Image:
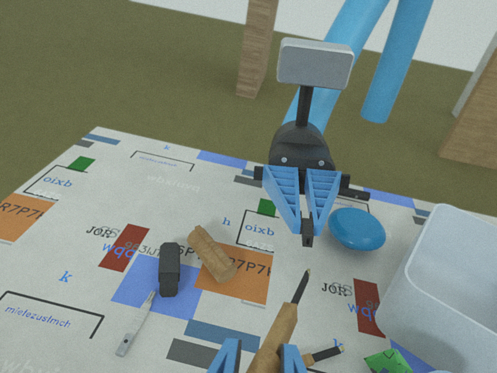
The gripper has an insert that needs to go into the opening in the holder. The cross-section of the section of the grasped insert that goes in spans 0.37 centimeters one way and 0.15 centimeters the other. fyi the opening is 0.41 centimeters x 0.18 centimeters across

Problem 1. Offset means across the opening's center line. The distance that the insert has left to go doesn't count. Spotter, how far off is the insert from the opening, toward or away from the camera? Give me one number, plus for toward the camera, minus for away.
-3.7 mm

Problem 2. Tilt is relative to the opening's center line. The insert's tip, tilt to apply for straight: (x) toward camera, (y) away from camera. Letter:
x

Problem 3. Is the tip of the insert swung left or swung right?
It's swung right.

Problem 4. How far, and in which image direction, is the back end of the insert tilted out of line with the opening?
16° to the left

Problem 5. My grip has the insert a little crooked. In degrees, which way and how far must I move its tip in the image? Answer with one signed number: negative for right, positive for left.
16°

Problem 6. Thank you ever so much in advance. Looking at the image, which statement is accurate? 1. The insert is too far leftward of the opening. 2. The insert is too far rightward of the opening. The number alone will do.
1
